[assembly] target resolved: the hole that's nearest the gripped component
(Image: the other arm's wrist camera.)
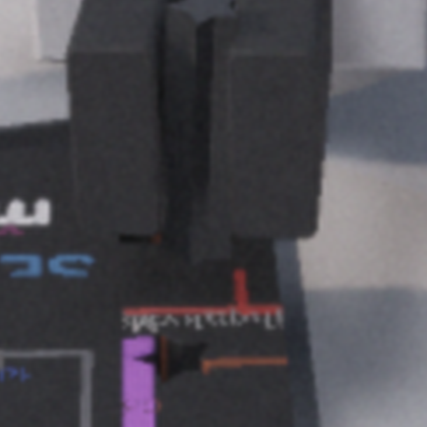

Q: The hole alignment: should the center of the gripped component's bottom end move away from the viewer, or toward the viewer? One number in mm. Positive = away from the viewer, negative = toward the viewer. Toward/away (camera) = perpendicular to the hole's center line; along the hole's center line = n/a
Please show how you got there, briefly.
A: Tip at [198, 247], hole at [175, 355]
Gap along the axis ≈ 10.4 mm
Pushed straight in, it lands at [199, 325]
Its miss has a component of 29.6 px away from the viewer
Scale that way ≈ 5.07 px/mm
Offset = 29.6 / 5.07 = 5.8 mm
Answer: -5.8
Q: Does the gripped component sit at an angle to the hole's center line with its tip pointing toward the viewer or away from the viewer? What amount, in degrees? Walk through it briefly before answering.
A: Tip at [198, 247]
20 mm back along its center line: [203, 87]
If it were straight, that would be at [197, 86]
The difference has a component of 0.9 px toward the viewer
At about 4.57 px/mm, that's 0.9 / 4.57 = 0.2 mm
Its tail end leans asin(0.2 / 20) = 1° that way, so its tip points away from the viewer
Answer: Away, 1°
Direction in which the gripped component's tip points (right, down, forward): [-0.05, 0.79, 0.61]
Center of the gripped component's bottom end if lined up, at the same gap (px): [173, 276]
